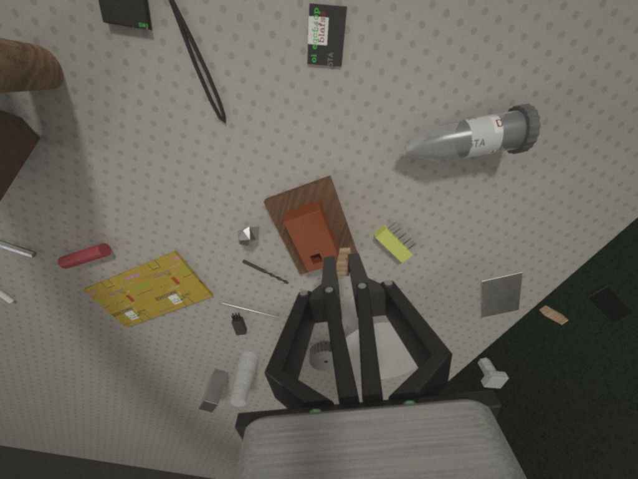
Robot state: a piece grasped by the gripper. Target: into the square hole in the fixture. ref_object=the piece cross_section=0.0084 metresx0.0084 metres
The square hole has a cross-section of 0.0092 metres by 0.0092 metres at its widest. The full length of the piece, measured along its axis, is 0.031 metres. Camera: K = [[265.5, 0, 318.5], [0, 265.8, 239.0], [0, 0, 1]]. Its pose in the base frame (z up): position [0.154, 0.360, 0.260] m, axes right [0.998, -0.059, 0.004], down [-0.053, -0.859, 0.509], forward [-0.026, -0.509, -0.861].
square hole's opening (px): (316, 258)
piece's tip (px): (345, 252)
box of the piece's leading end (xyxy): [340, 247, 351, 257]
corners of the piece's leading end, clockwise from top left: (340, 248), (350, 247), (351, 256), (341, 257)
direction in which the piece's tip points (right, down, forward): [0.16, -0.38, 0.91]
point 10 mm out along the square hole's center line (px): (316, 265)
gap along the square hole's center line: 11 mm
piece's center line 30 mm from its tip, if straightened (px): (349, 275)
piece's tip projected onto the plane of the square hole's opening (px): (344, 245)
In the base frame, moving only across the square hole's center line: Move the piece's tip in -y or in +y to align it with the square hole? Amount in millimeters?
-y, 12 mm
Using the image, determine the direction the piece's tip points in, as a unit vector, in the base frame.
[0.16, -0.15, -0.98]
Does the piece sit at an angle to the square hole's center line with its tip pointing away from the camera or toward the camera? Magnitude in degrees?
away, 8.8°
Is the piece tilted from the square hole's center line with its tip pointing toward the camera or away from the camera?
away
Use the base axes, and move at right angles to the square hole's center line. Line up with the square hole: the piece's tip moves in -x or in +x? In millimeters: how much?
-x, 25 mm
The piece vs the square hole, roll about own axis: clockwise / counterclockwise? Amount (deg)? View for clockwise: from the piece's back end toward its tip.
Can't tell exactly from this view: somewhere between 33.0° clockwise and 3.0° clockwise. A closer look or another angle would help.
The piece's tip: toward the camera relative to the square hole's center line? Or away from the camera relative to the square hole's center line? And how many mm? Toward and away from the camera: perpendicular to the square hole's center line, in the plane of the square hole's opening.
toward, 11 mm
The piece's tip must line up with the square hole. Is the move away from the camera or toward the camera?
away
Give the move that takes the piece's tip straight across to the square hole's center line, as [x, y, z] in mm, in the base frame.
[-24.8, -12.1, 0.0]
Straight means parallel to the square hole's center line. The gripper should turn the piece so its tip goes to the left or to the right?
So the tip goes to the left.
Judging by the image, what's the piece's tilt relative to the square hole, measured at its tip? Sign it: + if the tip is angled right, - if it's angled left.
8.9°
